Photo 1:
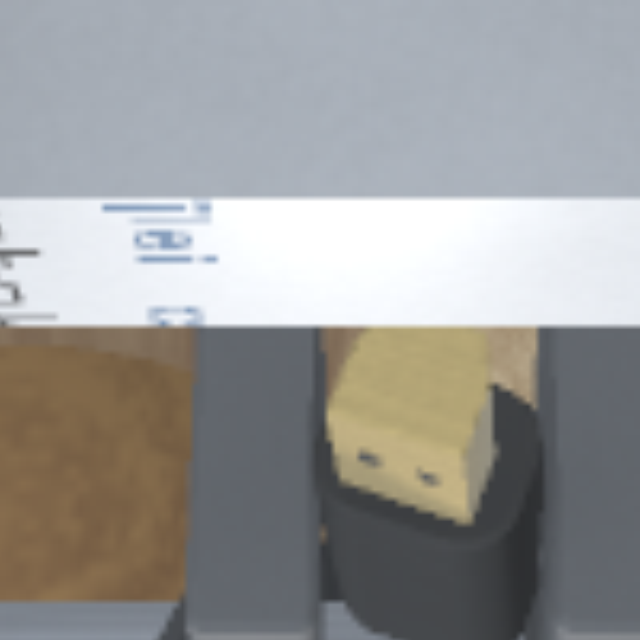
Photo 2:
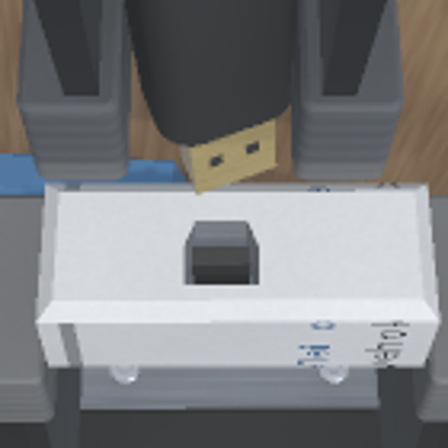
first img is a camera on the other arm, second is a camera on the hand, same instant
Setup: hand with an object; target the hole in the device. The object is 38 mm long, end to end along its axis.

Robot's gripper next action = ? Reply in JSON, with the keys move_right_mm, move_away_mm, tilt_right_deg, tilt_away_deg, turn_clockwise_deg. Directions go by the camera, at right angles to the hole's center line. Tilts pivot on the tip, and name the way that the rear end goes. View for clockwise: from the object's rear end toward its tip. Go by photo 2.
{"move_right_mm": 0.0, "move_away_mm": 0.0, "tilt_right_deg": 3, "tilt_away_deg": 0, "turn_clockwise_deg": 20}
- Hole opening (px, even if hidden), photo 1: (422, 192)
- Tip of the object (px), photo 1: (416, 374)
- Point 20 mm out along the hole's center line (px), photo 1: (417, 345)
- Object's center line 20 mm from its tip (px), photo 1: (431, 491)
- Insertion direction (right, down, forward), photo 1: [0.00, -0.47, -0.88]
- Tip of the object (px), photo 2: (223, 150)
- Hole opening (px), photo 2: (221, 252)
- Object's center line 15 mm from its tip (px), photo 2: (214, 70)
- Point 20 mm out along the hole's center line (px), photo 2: (222, 170)
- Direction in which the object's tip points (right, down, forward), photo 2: [0.05, 0.53, 0.85]
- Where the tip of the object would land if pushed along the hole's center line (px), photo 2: (221, 252)
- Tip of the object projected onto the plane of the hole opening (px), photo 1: (422, 193)
